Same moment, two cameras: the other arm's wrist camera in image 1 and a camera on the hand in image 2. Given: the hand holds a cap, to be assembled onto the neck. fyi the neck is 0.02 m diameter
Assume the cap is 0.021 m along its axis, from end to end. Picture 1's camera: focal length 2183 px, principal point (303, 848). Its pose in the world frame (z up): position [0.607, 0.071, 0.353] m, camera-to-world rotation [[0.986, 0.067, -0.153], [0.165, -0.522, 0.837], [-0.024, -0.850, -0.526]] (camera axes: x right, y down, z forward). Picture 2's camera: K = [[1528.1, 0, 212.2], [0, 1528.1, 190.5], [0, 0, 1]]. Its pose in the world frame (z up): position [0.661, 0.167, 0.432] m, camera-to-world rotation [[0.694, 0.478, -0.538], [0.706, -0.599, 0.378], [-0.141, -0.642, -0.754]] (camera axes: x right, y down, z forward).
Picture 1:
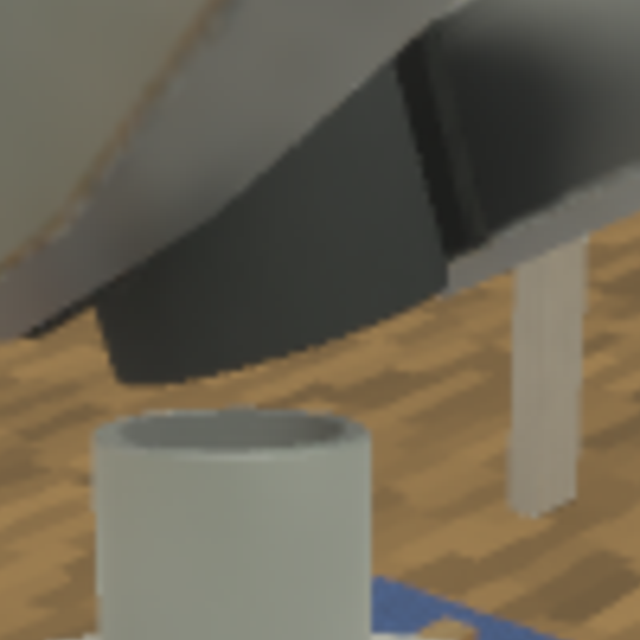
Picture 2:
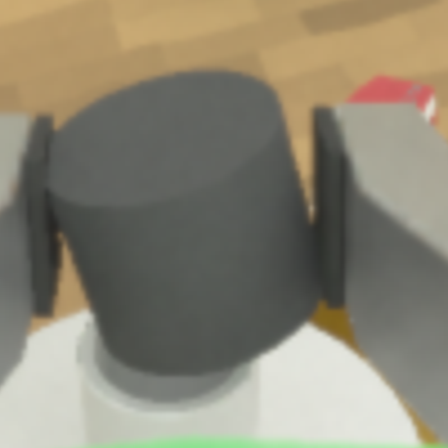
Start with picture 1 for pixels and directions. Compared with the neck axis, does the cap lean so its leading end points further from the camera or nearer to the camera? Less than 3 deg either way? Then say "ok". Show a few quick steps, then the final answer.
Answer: If it were straight, the cap would be seen about 83° from end-on
It's seen about 82° from end-on
Its back end leans 83 - 82 = 1° nearer to the camera, so its leading end points further from the camera
Answer: ok

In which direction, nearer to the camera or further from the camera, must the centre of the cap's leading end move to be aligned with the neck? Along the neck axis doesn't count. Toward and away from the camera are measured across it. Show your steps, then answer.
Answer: Picture 1: leading end at (282, 331), neck at (231, 429)
Picture 2: leading end at (211, 301), neck at (168, 345)
Let g be the gap along the axis, d the offset away from picture 1's camera, and s the offset to the right in picture 1
s ≈ 3.7 mm
In picture 1 it looks 6.9 mm out along the axis: 0.99 g + 0.17 d = 6.9
In picture 2 it looks 4.9 mm across the axis (right is positive): 0.62 d + 0.79 s = 4.9
Solving: g = 6.4 mm, d = 3.2 mm
Answer: Nearer

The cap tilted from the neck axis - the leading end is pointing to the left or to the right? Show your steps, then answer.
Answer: Leading end at (282, 331)
10 mm back along its center line: (241, 192)
If it were straight, that would be at (281, 186)
The difference has a component of 39.6 px to the left
At about 14.28 px/mm, that's 39.6 / 14.28 = 2.8 mm
Its back end leans asin(2.8 / 10) = 16° that way, so its leading end points to the right
Answer: Right
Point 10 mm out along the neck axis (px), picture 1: (229, 285)
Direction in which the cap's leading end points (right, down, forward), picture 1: [0.28, 0.89, 0.36]
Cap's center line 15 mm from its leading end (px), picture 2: (175, 185)
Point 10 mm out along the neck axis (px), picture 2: (165, 280)
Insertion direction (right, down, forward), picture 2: [0.01, 0.75, 0.66]
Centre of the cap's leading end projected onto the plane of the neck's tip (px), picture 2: (212, 342)
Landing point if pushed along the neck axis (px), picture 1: (283, 421)

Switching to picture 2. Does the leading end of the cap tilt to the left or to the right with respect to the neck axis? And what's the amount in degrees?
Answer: 13 deg right

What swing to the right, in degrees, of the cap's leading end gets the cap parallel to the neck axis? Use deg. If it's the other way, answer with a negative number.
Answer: -13

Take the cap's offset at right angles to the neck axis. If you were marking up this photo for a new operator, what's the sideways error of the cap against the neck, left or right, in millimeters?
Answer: Right, 4.9 mm

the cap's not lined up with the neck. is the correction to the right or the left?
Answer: to the left
